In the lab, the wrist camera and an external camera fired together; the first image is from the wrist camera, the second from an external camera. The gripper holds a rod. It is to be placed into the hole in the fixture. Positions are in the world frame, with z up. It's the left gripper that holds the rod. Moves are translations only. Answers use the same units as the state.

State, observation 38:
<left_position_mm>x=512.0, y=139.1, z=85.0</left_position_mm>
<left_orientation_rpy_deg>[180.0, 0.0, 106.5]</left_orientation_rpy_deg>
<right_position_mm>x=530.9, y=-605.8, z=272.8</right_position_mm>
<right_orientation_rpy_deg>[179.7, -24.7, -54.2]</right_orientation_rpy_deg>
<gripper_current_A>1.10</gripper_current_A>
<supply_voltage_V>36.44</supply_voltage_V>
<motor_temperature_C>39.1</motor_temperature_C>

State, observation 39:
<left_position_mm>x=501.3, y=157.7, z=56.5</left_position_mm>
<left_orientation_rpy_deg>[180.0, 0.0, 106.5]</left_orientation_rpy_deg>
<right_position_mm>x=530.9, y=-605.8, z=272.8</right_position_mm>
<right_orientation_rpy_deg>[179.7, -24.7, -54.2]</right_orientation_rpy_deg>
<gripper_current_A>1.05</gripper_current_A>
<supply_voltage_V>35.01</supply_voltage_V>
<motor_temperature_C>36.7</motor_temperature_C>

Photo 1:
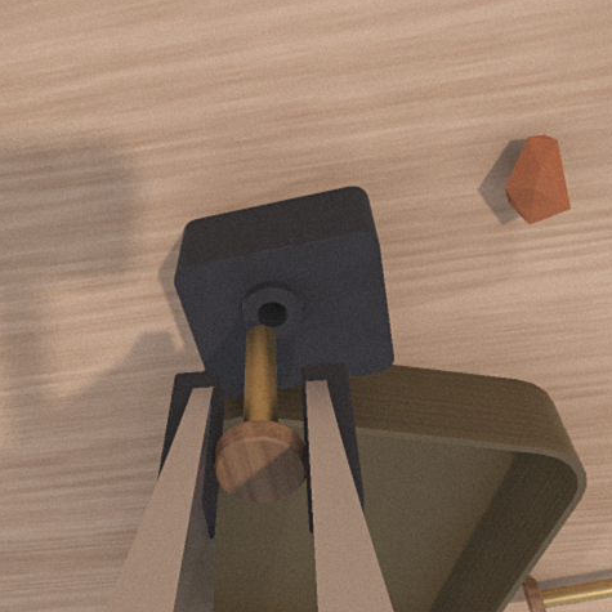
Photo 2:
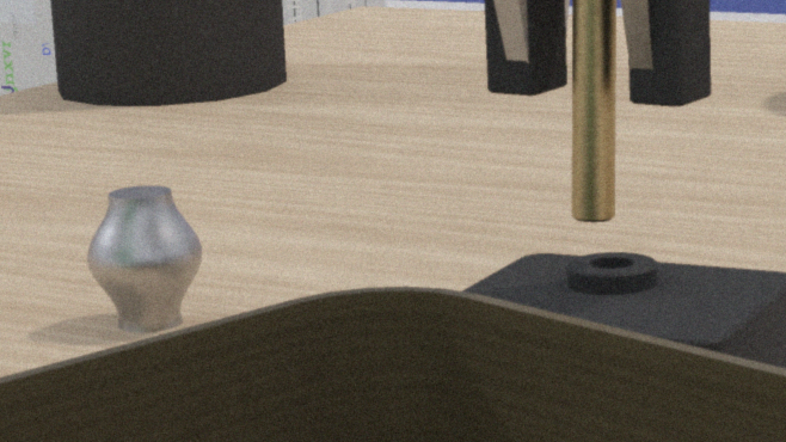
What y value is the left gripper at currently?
157.7 mm
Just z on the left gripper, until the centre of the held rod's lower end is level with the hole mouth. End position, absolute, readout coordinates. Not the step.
x=501.3, y=157.7, z=49.1
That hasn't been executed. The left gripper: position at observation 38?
x=512.0, y=139.1, z=85.0
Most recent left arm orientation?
[180.0, 0.0, 106.5]
